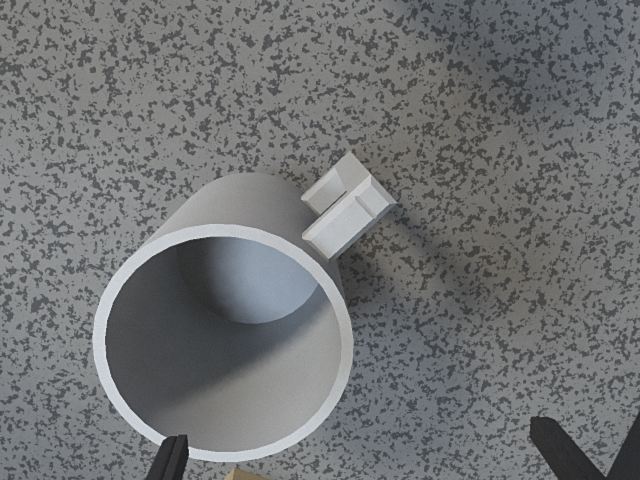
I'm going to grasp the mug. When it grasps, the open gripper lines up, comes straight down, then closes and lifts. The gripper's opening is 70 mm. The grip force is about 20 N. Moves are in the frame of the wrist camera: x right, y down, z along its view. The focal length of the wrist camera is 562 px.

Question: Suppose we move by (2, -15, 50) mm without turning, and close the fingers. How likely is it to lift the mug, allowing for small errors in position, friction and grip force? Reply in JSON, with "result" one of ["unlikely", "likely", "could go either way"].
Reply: {"result": "could go either way"}
